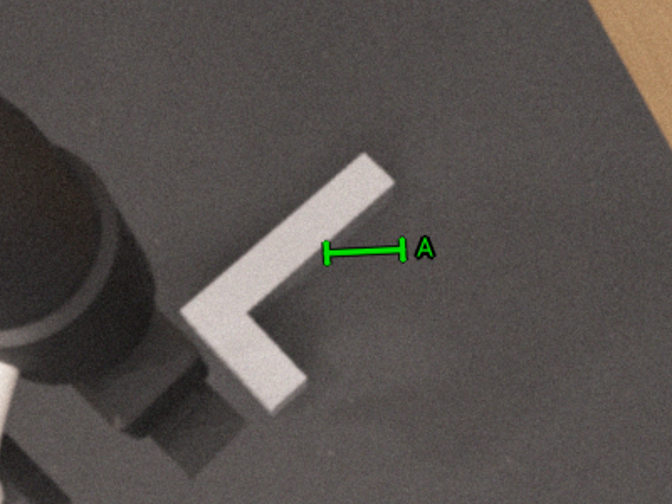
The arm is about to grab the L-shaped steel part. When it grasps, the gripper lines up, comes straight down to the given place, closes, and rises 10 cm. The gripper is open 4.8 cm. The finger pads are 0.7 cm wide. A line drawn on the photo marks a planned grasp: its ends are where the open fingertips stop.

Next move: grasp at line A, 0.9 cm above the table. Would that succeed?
No.
